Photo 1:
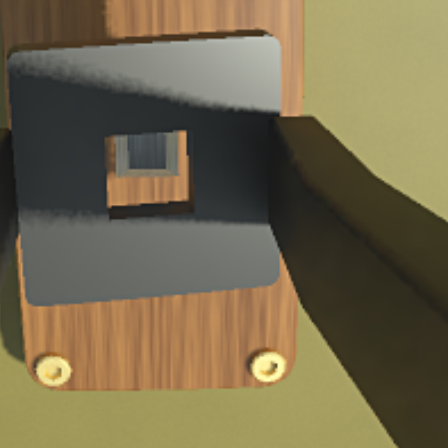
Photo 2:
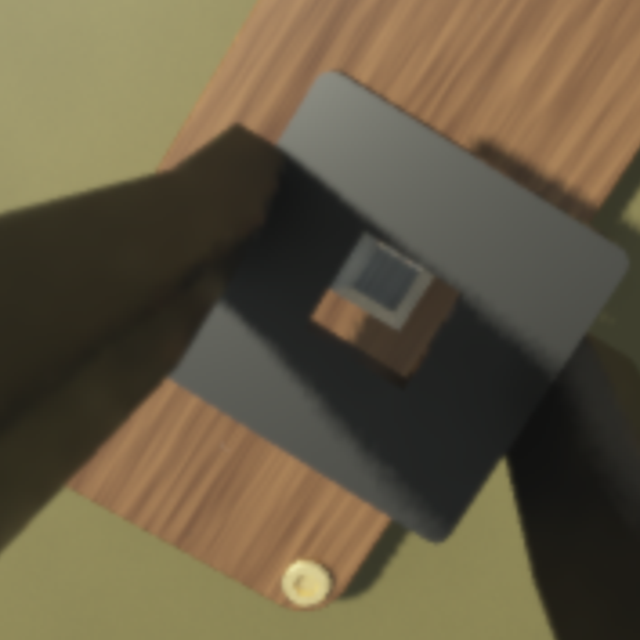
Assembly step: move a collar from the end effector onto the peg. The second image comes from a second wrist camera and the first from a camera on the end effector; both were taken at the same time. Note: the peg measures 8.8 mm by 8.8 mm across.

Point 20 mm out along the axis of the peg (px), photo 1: (144, 201)
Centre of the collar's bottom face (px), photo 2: (387, 301)
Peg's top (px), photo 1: (146, 151)
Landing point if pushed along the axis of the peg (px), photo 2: (384, 283)
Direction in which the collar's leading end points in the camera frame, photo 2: [0.10, -0.12, 0.99]
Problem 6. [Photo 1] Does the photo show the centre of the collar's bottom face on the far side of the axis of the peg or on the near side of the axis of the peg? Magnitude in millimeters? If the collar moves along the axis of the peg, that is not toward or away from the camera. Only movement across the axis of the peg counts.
0 mm
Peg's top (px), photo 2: (386, 279)
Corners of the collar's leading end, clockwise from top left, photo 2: (330, 63), (630, 249), (442, 531), (156, 351)
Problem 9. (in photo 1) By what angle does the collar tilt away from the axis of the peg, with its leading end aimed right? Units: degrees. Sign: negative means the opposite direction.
-8
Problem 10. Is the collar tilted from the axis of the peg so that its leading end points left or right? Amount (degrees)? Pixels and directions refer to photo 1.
8° left
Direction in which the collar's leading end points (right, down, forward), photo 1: [-0.09, -0.25, 0.96]
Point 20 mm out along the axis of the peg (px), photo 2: (396, 338)
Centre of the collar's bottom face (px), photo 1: (145, 163)
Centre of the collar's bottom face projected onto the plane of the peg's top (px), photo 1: (146, 148)
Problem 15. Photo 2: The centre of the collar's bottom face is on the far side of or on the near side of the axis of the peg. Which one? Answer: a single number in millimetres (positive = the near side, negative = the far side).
0
